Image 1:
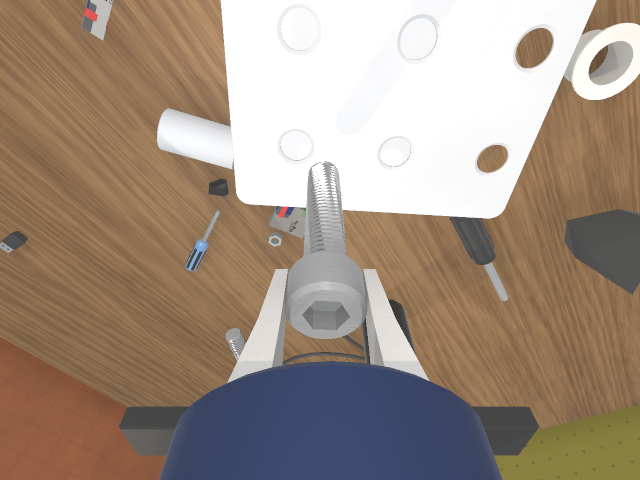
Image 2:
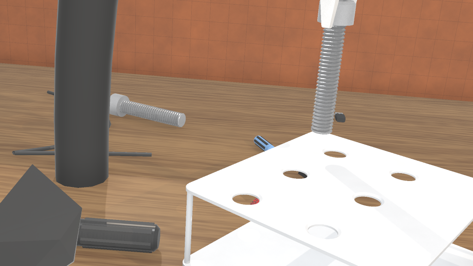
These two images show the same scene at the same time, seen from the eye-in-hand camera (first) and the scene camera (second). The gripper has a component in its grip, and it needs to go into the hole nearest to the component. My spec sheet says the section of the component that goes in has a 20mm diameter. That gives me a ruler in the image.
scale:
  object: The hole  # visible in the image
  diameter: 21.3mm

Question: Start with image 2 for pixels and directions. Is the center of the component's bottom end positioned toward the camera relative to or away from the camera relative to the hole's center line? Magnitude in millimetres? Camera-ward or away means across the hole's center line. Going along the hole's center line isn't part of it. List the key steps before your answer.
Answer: Image 2: tip at (321, 130), hole at (335, 152)
Image 1: tip at (323, 174), hole at (295, 147)
Let g be the gap along the axis, d the offset away from image 2's camera, and s the offset to the right in image 2
s ≈ -15.5 mm
In image 2 it looks 17.9 mm out along the axis: 0.93 g + 0.36 d + 0.01 s = 17.9
In image 1 it looks 20.0 mm across the axis (right is positive): -0.83 d - 0.56 s = 20.0
Solving: g = 24.7 mm, d = -13.6 mm
Final answer: Toward, 13.6 mm
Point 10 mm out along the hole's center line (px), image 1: (295, 152)
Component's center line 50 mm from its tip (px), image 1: (324, 216)
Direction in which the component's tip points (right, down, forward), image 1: [0.00, -0.59, 0.81]
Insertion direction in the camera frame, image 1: [0.00, -0.59, 0.81]
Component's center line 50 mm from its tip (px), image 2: (328, 78)
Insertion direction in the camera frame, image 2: [-0.07, 0.94, 0.34]
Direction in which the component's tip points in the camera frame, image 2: [-0.07, 0.94, 0.34]
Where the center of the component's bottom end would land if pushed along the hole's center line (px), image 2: (318, 155)
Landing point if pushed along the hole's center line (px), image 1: (323, 159)
